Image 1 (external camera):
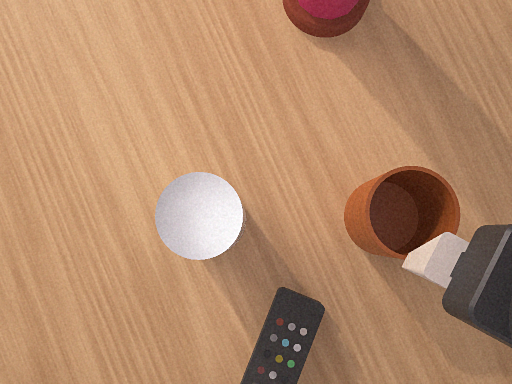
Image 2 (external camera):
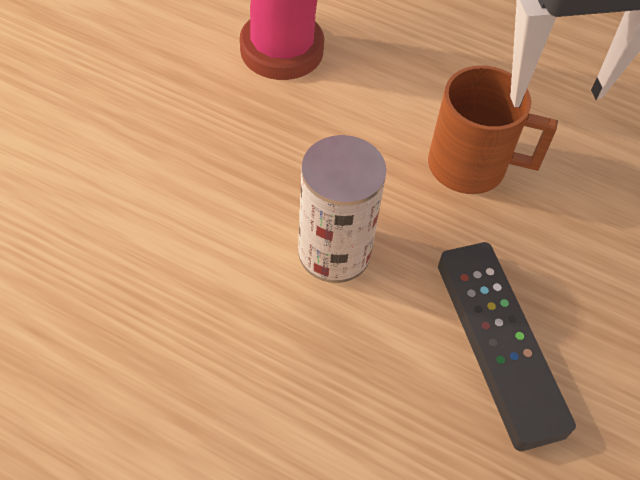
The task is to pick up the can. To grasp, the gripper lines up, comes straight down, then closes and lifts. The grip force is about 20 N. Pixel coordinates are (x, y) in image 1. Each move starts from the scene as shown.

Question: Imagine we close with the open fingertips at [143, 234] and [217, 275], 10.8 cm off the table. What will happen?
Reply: It slips out as the fingers close.

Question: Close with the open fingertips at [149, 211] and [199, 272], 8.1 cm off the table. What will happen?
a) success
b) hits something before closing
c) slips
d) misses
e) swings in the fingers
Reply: c

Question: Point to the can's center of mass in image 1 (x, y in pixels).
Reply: [207, 218]
